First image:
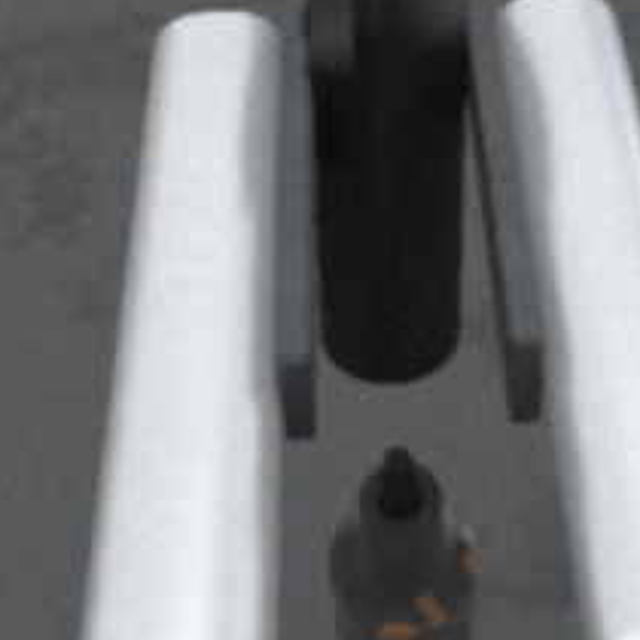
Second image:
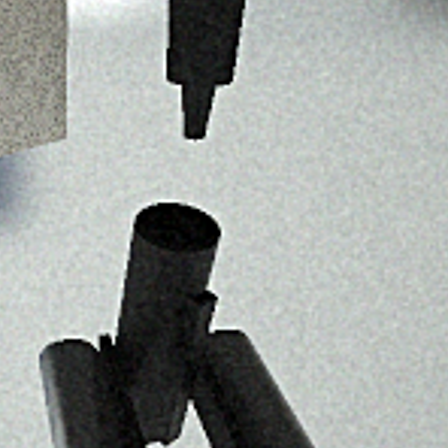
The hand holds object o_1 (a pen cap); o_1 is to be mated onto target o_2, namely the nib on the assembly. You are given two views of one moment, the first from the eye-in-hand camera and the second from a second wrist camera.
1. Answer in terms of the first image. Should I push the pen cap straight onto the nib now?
Not yet. Tilt the pen cap's rear end 12 deg toward the camera, pivoting on its leading end. Move the pen cap 4.5 mm toward the camera. Then guide it straight on.
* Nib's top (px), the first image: [398, 459]
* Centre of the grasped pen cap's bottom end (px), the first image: [390, 333]
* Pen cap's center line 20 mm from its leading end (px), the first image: [389, 177]
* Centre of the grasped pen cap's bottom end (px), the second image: [177, 225]
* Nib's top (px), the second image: [194, 136]
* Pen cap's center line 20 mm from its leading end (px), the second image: [159, 314]
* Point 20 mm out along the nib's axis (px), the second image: [183, 256]
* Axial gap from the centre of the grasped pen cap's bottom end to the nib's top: 16.5 mm
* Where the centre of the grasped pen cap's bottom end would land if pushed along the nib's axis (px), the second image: [185, 128]
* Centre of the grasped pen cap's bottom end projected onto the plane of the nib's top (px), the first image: [394, 420]
